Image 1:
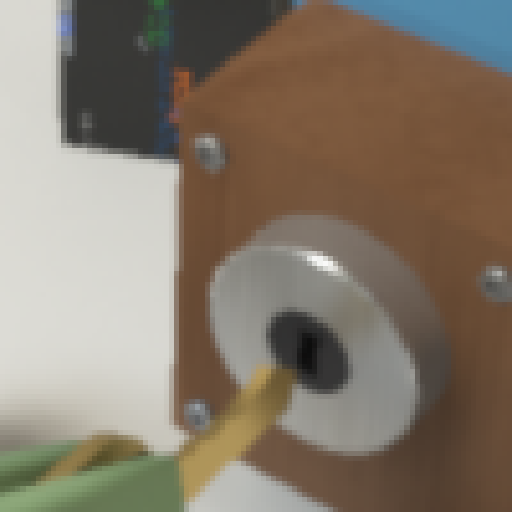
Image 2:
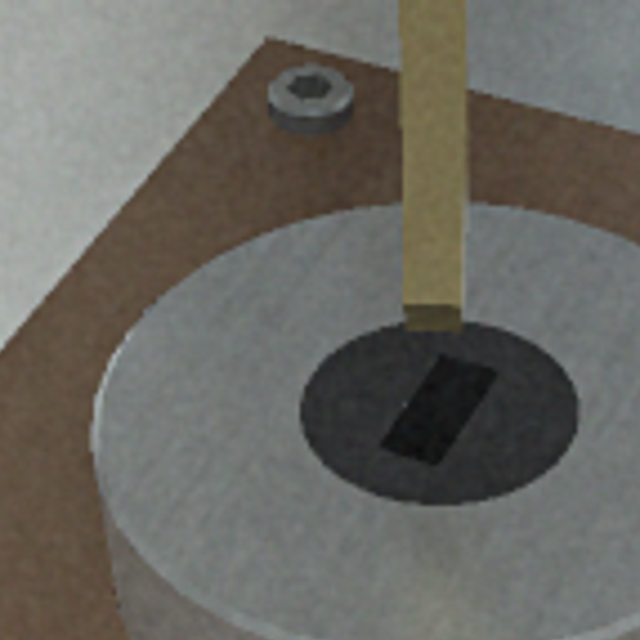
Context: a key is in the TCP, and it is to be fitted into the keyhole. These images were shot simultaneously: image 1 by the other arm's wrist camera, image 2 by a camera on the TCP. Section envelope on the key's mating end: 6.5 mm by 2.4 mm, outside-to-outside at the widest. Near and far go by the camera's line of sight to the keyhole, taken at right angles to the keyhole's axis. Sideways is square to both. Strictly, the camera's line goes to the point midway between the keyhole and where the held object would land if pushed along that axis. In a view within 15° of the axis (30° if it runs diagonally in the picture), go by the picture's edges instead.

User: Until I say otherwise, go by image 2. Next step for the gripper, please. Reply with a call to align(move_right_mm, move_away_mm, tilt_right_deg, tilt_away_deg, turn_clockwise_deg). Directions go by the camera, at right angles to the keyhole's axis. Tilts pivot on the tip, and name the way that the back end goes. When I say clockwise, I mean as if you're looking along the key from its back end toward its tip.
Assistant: align(0.1, -0.1, 0, 0, 22)
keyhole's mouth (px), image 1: [308, 352]
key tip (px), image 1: [286, 373]
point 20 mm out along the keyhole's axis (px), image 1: [214, 439]
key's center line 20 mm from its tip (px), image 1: [191, 462]
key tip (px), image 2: [435, 317]
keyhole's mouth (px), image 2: [439, 409]
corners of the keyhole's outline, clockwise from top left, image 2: [441, 354], [501, 371], [438, 467], [376, 449]
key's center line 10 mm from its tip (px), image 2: [434, 103]
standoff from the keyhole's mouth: 0.5 cm
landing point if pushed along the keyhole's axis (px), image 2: [436, 408]
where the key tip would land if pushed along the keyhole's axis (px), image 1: [309, 353]
